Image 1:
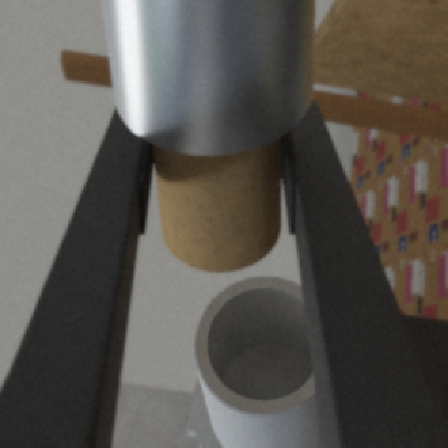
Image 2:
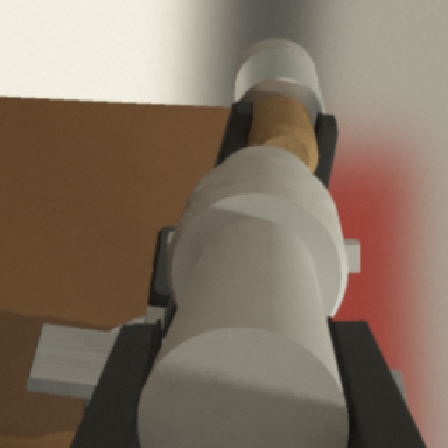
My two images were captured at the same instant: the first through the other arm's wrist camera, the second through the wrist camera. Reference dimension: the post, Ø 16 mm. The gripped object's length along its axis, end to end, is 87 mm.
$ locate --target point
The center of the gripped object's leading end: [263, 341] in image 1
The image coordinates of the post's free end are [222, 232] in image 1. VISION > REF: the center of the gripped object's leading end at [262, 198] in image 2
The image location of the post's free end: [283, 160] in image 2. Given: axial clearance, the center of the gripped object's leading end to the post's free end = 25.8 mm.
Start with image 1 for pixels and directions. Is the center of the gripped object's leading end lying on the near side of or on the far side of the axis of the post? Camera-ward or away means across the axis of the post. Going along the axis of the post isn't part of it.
Far side

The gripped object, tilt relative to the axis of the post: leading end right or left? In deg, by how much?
Left, 4°

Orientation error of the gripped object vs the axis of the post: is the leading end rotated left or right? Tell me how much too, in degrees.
Left, 4°

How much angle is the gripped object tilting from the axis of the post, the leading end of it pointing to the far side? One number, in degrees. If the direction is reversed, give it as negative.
-9

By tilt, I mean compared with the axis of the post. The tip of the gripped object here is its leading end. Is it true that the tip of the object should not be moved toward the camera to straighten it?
Yes

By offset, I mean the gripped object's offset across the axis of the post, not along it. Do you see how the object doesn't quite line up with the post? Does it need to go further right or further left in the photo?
It needs to go further left.
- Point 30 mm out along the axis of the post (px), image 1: [229, 368]
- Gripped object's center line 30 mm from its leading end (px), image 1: [276, 422]
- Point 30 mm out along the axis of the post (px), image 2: [289, 218]
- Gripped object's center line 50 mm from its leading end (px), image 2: [254, 291]
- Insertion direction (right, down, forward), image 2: [0.03, -0.36, 0.93]
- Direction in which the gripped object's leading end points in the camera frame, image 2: [0.07, -0.20, 0.98]
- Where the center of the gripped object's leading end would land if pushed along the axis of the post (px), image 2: [261, 150]
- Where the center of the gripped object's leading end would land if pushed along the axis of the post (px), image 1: [261, 223]

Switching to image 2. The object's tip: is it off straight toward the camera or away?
Away, by 10°.
